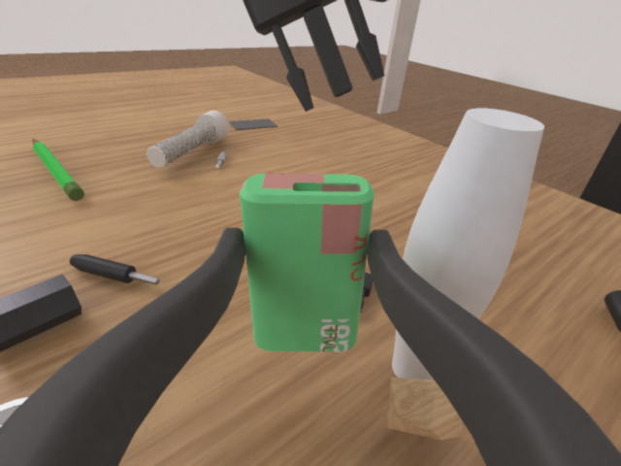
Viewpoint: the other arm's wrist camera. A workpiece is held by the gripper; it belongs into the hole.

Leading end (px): [343, 94]
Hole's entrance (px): [327, 187]
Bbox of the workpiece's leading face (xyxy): [305, 75, 385, 112]
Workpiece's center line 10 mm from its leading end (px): [325, 47]
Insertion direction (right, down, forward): [-0.02, 0.84, 0.55]
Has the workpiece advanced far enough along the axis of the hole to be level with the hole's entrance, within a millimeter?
No
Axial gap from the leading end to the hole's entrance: 32.1 mm
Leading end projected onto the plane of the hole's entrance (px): [335, 221]
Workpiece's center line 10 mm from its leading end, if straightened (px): [346, 42]
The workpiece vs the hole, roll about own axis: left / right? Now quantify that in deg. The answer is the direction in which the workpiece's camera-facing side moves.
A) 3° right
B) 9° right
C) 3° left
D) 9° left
A
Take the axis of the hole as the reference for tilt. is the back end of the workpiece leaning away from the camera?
yes
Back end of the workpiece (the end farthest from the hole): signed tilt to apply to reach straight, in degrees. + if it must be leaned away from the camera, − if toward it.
-12°
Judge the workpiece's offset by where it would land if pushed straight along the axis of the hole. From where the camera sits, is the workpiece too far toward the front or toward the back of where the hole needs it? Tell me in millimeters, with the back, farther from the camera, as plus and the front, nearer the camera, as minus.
-20.1 mm
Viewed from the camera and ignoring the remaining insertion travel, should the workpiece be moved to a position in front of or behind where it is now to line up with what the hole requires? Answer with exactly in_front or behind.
behind
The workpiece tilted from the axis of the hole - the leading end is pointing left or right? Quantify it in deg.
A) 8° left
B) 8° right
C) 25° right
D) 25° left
C
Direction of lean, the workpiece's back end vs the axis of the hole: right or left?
Left
